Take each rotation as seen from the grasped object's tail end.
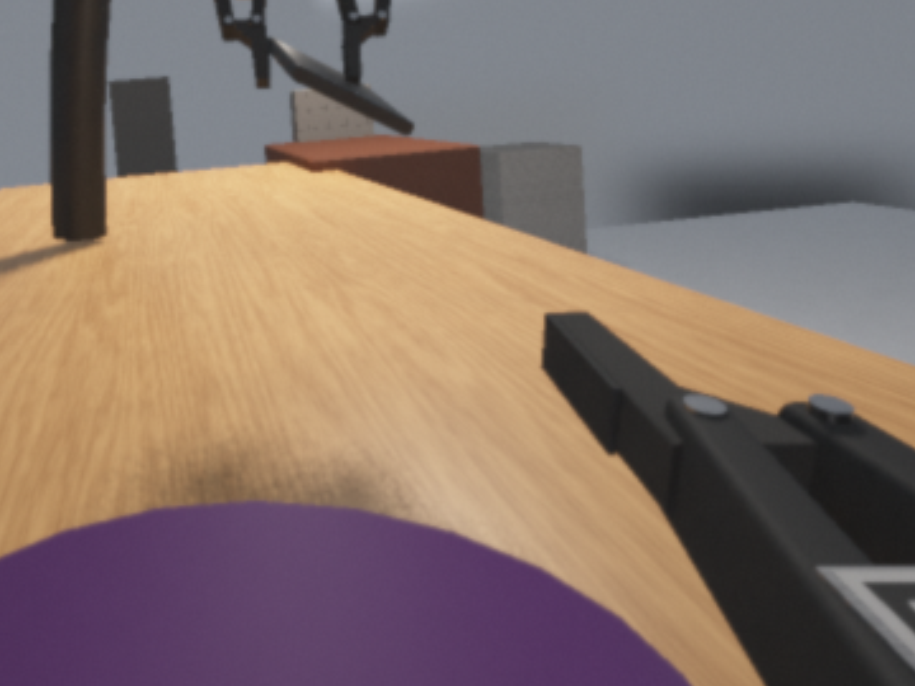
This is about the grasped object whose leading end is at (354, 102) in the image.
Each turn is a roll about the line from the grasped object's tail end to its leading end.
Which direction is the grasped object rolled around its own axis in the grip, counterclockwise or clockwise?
Counterclockwise
